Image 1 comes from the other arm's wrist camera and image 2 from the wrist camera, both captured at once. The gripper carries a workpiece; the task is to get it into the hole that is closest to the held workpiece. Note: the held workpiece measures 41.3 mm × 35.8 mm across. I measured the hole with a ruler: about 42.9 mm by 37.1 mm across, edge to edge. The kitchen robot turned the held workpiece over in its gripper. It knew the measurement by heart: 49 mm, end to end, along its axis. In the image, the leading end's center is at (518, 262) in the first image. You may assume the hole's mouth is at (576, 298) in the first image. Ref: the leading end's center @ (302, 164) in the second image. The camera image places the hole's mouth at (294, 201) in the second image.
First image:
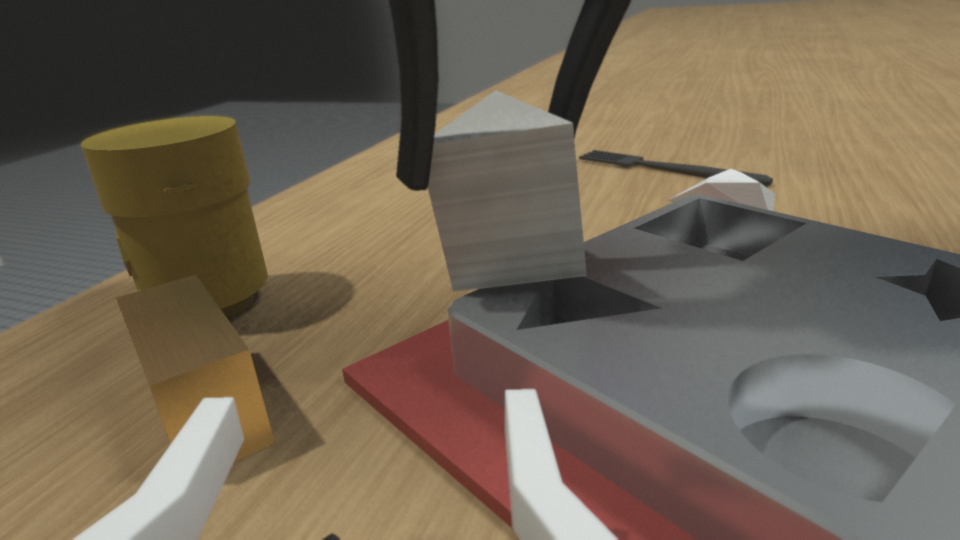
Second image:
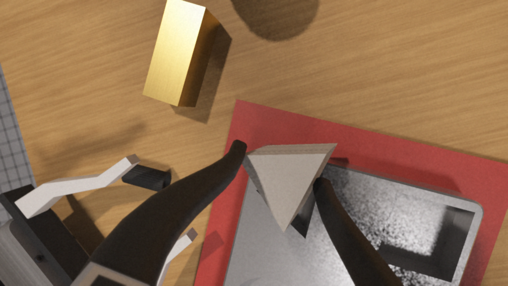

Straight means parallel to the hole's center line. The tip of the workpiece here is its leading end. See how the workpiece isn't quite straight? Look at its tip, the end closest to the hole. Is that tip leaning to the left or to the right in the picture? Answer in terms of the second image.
Right

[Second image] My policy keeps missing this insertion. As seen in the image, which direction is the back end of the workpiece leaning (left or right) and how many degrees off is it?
Left, 10.4 degrees

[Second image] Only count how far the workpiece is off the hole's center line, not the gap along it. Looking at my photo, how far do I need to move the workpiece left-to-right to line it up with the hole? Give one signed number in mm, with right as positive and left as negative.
-4.7 mm

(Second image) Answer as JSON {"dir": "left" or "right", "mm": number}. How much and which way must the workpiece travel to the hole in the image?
{"dir": "left", "mm": 4.7}

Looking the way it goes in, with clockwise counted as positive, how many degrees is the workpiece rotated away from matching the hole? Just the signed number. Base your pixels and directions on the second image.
+12.8

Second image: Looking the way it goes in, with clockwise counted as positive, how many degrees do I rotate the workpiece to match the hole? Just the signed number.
-12.8

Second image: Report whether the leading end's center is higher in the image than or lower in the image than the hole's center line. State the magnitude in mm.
higher, 23.7 mm

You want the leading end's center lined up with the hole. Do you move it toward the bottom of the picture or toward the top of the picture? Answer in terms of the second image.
down
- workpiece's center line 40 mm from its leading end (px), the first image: (499, 147)
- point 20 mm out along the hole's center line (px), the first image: (576, 237)
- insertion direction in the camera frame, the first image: [0.07, 0.90, 0.43]
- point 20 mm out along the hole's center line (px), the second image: (292, 210)
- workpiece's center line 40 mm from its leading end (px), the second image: (285, 177)
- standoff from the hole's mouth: 4.9 mm
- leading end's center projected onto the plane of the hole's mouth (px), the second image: (302, 163)
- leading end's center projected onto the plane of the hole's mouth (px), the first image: (519, 275)
